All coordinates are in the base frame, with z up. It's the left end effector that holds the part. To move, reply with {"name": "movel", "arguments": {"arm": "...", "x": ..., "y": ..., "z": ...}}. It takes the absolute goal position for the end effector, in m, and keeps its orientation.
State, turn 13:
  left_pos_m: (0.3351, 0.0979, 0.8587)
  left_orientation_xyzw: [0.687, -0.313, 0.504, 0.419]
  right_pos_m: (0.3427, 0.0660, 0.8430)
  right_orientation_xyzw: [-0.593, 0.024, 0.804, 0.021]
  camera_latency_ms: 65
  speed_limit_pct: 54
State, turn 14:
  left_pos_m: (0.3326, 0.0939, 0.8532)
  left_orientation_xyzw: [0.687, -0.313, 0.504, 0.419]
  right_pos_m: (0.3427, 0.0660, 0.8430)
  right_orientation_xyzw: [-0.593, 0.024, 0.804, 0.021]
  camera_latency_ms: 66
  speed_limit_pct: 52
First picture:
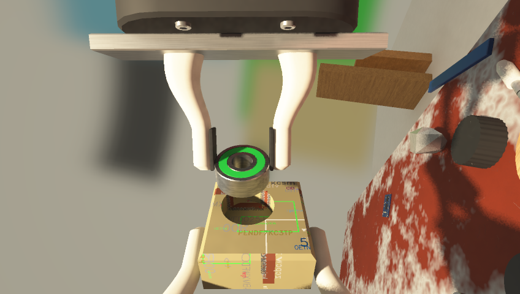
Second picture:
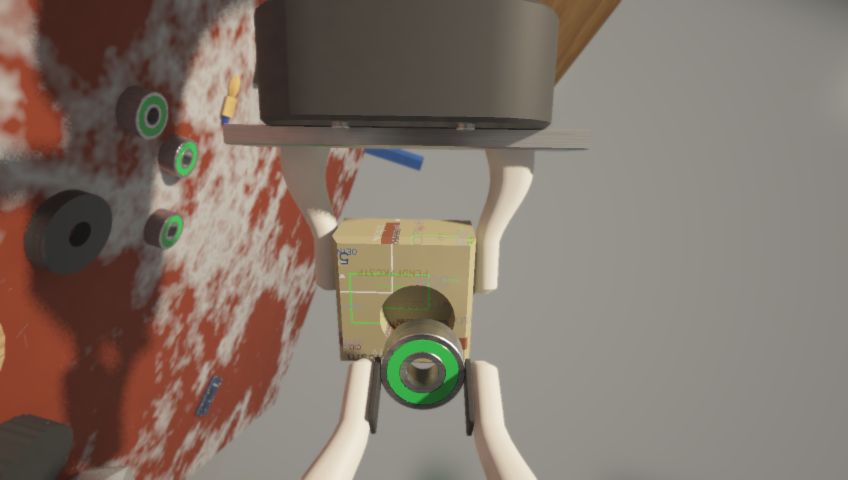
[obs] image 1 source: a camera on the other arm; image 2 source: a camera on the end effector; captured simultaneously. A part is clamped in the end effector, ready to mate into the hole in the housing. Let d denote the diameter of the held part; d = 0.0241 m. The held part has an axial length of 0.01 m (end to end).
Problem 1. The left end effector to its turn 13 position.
{"name": "movel", "arguments": {"arm": "left", "x": 0.3351, "y": 0.0979, "z": 0.8587}}
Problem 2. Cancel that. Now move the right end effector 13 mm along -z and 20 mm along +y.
{"name": "movel", "arguments": {"arm": "right", "x": 0.3427, "y": 0.0860, "z": 0.8300}}
